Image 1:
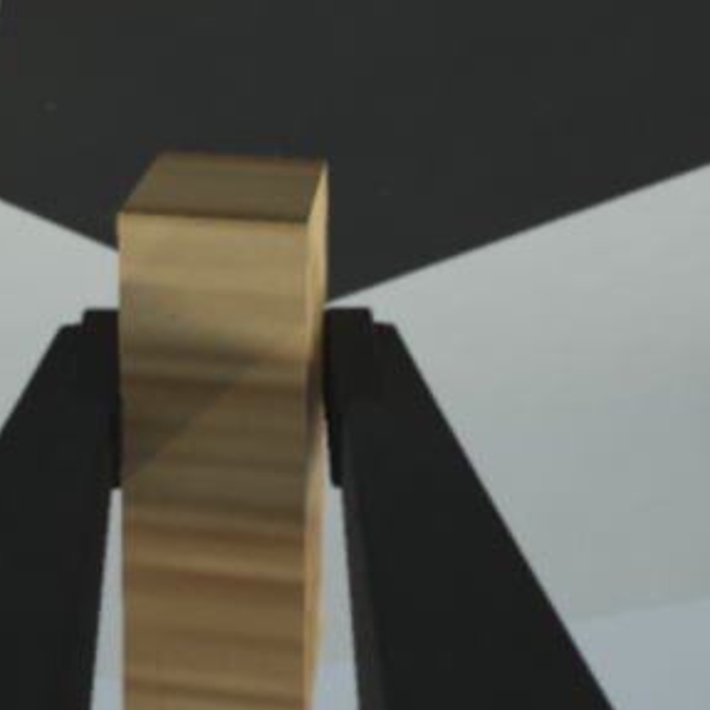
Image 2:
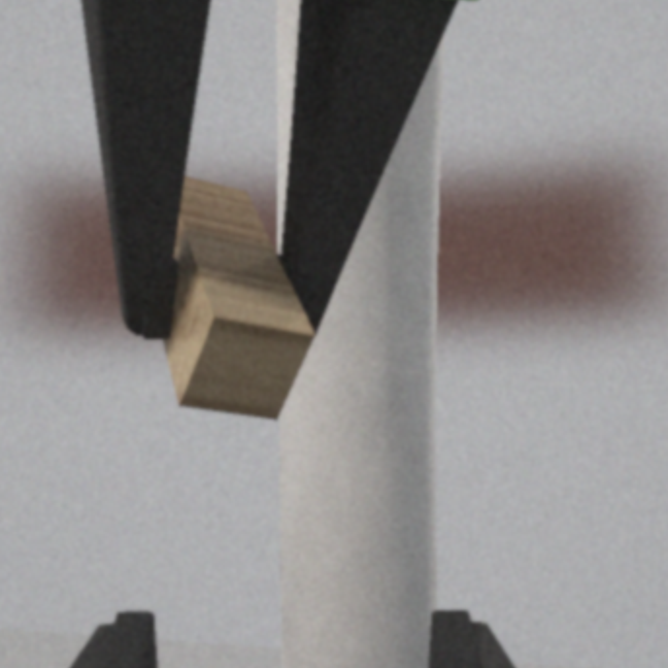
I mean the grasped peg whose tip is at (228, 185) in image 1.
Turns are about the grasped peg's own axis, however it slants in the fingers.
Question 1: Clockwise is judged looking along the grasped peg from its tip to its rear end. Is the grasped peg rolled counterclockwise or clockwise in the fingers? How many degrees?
Clockwise, 10 degrees
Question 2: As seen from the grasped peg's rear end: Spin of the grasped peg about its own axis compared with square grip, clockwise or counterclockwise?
Counterclockwise
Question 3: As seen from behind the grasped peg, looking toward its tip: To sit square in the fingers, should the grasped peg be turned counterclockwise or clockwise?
Clockwise
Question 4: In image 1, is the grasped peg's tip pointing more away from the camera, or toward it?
Toward
